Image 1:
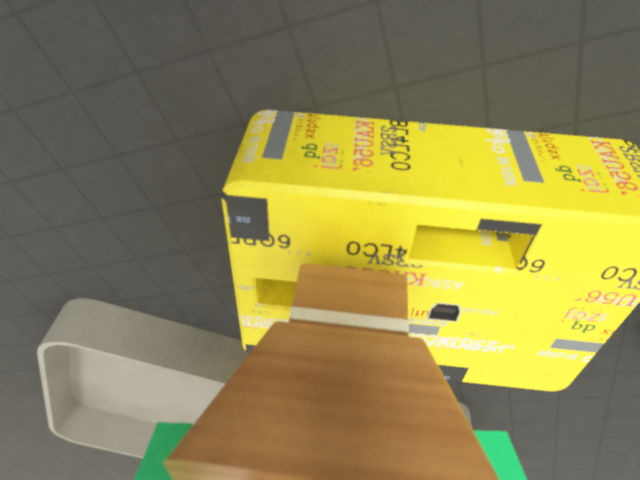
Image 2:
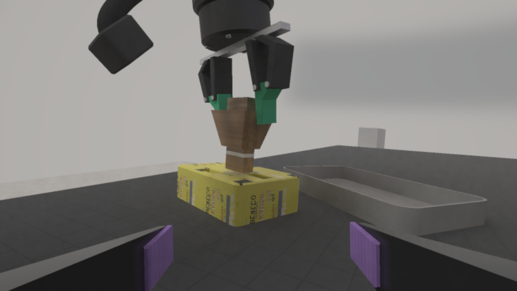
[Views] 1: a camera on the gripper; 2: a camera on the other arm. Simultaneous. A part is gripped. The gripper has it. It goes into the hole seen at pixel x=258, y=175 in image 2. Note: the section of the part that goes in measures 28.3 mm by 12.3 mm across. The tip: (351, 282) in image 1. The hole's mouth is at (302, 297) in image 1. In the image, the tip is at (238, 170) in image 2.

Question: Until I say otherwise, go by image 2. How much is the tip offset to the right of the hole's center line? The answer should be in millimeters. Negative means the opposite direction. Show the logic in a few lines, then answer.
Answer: Tip at (238, 170), hole at (258, 175)
Gap along the axis ≈ 3.9 mm
Pushed straight in, it lands at (238, 174)
Its miss has a component of 20.1 px left
Scale that way ≈ 1.03 px/mm
Offset = 20.1 / 1.03 = 19.5 mm
Answer: -19.5

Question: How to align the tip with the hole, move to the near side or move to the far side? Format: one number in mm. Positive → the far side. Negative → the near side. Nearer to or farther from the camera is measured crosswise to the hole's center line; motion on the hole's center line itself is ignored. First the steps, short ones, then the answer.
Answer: Image 2: tip at (238, 170), hole at (258, 175)
Image 1: tip at (351, 282), hole at (302, 297)
Let g be the gap along the axis, d the offset away from image 2's camera, and s the offset to the right in image 2
s ≈ -19.4 mm
In image 2 it looks 4.1 mm out along the axis: 0.98 g + 0.18 d + 0.01 s = 4.1
In image 1 it looks 12.6 mm across the axis (right is positive): 0.82 d - 0.57 s = 12.6
Solving: g = 4.0 mm, d = 1.9 mm
Answer: -1.9

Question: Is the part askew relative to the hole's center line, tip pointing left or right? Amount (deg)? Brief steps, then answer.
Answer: Tip at (238, 170)
50 mm back along its center line: (242, 118)
If it were straight, that would be at (240, 118)
The difference has a component of 1.1 px right
At about 1.05 px/mm, that's 1.1 / 1.05 = 1.0 mm
Its rear end leans asin(1.0 / 50) = 1° that way, so its tip points left
Answer: 1° left

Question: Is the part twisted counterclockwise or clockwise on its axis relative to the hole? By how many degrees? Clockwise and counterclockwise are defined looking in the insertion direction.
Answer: 0°

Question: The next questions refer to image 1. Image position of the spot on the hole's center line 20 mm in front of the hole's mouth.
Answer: (293, 355)

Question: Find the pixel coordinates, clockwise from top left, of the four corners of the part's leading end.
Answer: (303, 263), (404, 274), (397, 301), (302, 290)

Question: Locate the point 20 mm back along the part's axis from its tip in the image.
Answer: (346, 346)

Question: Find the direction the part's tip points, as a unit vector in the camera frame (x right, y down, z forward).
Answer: [0.12, -0.70, 0.70]

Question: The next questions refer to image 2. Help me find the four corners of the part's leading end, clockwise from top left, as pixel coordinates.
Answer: (225, 168), (235, 167), (252, 172), (242, 173)

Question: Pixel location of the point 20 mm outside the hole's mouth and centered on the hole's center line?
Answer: (259, 155)

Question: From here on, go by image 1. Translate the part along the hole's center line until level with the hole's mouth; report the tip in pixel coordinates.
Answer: (352, 272)
